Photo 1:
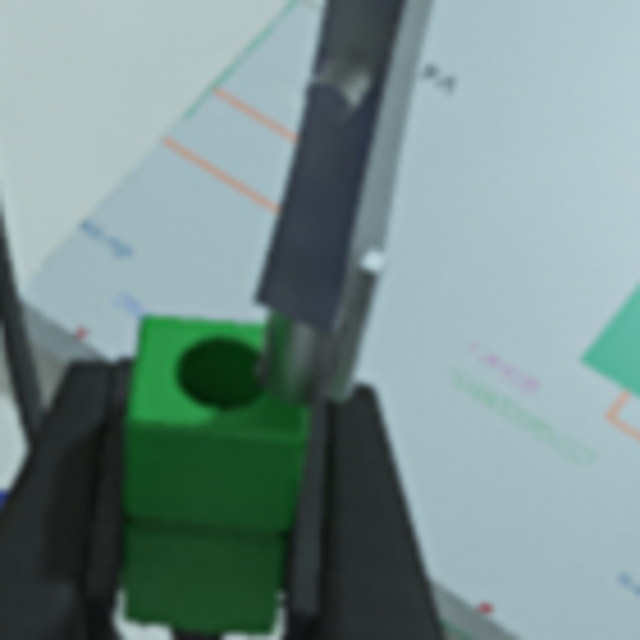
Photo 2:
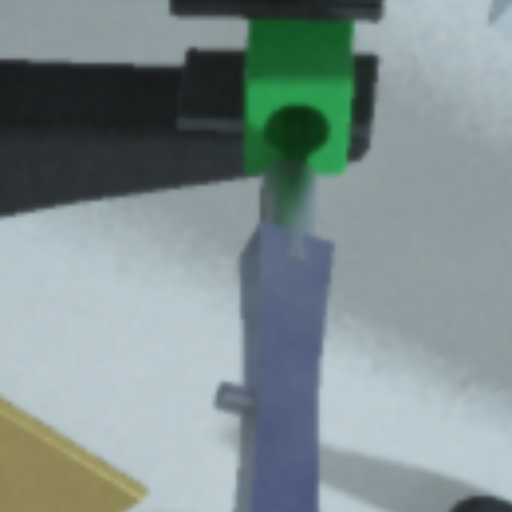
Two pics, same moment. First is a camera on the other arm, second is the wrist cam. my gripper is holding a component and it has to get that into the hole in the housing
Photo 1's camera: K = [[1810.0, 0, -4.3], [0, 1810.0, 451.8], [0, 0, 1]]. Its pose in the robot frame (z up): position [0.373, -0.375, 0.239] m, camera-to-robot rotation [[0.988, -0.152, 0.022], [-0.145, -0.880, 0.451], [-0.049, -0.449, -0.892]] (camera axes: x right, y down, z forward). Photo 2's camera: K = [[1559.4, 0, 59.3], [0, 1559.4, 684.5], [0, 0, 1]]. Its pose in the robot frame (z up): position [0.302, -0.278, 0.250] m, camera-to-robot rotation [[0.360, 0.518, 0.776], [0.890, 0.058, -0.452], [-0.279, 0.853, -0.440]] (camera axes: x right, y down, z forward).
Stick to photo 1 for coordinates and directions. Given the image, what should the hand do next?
Swing the component's rear end 3° to the left, pivoting on its tip. Twist it 22° anticlockwise, as seen from its rear end. Move the component 4.5 mm to the left. Then push it straight in.
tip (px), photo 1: (297, 375)
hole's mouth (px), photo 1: (221, 372)
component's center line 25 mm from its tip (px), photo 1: (370, 45)
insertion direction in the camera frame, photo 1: [0.04, 0.61, 0.80]
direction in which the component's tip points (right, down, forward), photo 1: [-0.01, 0.60, 0.80]
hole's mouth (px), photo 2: (296, 131)
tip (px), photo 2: (289, 178)
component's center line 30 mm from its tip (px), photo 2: (277, 456)
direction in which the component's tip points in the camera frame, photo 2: [0.10, -0.89, 0.44]
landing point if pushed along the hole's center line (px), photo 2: (289, 171)
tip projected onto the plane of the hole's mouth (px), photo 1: (296, 384)
